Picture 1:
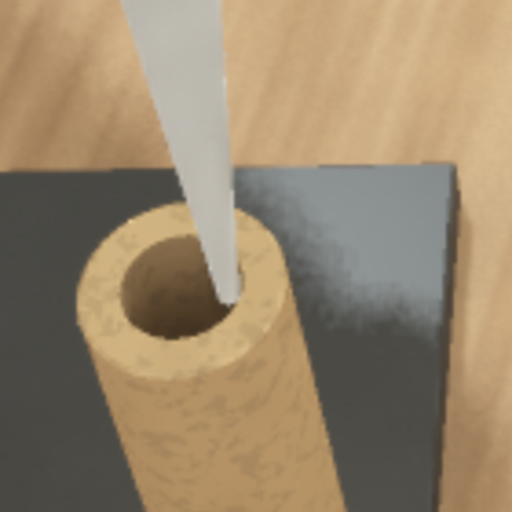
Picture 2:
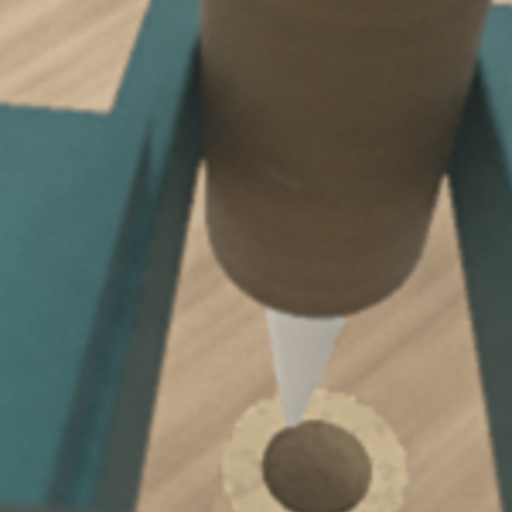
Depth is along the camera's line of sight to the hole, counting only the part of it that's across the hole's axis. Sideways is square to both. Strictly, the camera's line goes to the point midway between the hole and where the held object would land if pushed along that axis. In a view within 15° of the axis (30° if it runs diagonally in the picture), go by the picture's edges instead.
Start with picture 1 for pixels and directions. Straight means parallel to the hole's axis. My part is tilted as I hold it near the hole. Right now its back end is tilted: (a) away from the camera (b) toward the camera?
a
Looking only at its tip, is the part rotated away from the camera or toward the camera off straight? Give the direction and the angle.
Toward the camera, 10°
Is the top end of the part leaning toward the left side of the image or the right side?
Right side
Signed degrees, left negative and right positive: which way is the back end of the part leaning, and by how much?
+3°
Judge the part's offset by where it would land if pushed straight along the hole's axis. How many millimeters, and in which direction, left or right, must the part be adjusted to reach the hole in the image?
4.0 mm, left
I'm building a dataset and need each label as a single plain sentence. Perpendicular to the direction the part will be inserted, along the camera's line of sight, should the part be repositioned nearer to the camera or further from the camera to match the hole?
It should be repositioned further from the camera.
